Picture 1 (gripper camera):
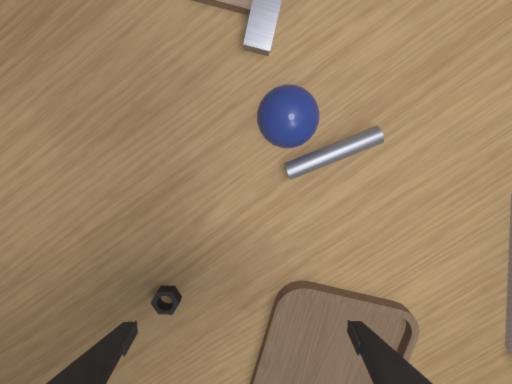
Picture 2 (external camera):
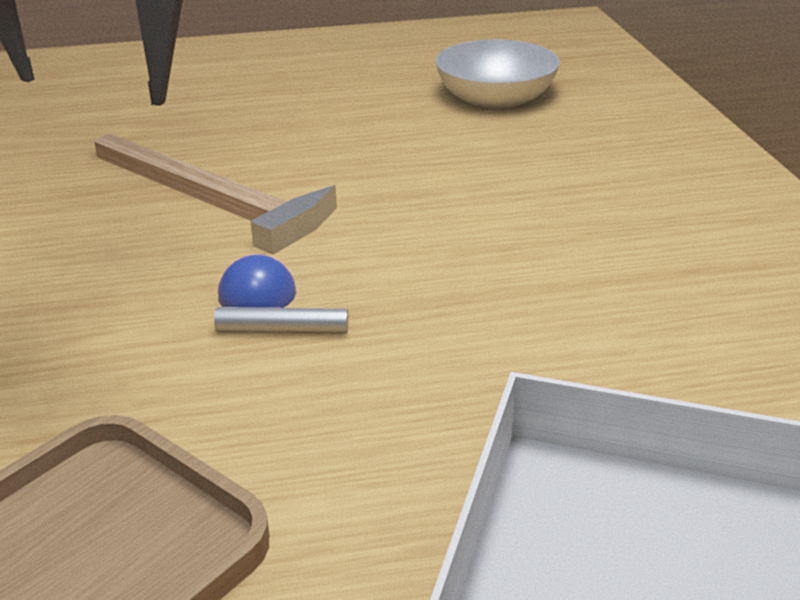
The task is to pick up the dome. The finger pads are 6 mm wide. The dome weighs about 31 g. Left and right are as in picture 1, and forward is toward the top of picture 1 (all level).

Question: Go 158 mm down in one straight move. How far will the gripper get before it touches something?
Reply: All the way
